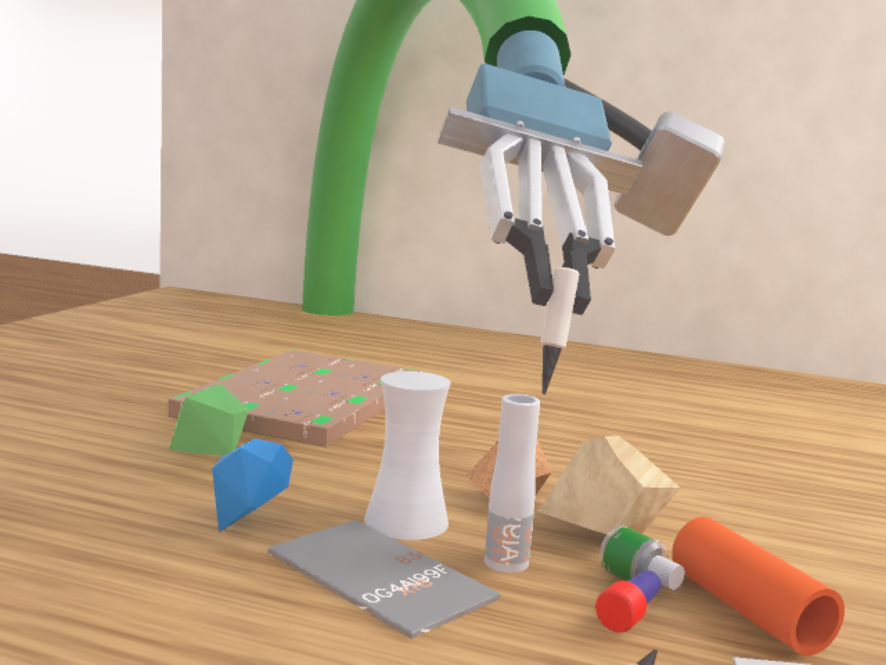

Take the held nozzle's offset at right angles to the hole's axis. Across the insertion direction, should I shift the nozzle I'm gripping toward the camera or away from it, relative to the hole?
I should shift it toward the camera.

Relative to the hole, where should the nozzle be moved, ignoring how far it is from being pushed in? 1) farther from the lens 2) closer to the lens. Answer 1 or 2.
2

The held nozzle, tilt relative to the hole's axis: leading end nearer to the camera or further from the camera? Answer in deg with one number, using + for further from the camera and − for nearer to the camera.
-19

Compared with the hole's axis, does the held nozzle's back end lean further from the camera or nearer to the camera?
Further

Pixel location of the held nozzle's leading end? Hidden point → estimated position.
[543, 394]

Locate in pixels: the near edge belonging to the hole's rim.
[520, 403]

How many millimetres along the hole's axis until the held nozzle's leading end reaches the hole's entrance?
1.5 mm

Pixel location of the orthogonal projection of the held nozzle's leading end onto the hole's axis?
[521, 396]

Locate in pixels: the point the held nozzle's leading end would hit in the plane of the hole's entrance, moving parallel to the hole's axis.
[543, 397]

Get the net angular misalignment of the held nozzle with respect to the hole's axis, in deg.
20 degrees
